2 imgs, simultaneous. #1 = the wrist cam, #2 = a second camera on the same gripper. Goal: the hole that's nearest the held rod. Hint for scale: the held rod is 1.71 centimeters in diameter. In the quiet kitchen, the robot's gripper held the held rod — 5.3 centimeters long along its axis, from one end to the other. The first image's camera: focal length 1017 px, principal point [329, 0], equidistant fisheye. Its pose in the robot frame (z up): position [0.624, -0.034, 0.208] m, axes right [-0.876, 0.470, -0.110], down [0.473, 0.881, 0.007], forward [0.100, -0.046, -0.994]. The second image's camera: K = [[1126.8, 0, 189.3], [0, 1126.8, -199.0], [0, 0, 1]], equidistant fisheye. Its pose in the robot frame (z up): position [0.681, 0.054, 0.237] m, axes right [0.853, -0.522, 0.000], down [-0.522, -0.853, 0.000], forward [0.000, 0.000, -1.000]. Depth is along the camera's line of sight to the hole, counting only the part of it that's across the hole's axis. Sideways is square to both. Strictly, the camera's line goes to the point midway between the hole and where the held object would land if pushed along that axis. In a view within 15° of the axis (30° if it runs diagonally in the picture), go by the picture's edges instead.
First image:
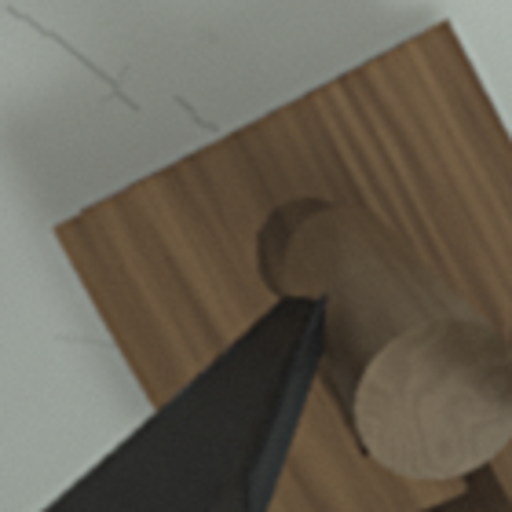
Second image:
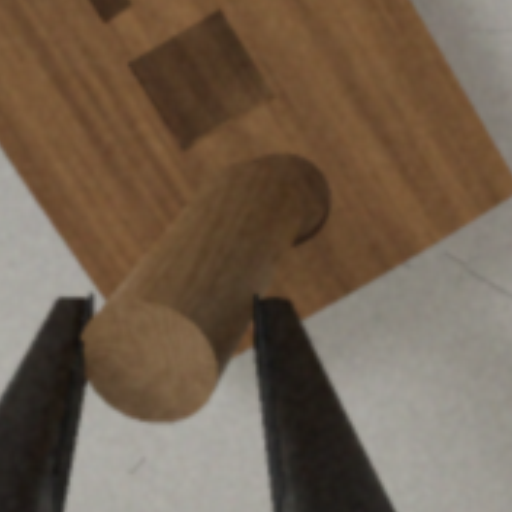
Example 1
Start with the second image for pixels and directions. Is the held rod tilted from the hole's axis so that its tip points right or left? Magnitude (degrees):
Right, 15.7 degrees

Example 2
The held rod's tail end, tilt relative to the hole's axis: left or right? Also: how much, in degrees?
Left, 15.7 degrees

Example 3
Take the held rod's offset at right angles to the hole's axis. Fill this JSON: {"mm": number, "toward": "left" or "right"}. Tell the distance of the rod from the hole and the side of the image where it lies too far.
{"mm": 5.1, "toward": "left"}

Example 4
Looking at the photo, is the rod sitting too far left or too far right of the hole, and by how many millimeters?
Too far left, 5.1 mm
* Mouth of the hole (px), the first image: [311, 254]
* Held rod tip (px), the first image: [343, 261]
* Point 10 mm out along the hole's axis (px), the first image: [301, 272]
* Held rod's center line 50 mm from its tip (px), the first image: [434, 391]
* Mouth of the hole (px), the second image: [279, 202]
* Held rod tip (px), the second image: [249, 211]
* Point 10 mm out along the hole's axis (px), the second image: [284, 223]
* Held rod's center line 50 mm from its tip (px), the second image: [154, 353]
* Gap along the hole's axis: 3.5 mm
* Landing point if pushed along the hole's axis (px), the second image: [247, 203]
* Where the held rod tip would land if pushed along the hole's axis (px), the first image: [345, 255]
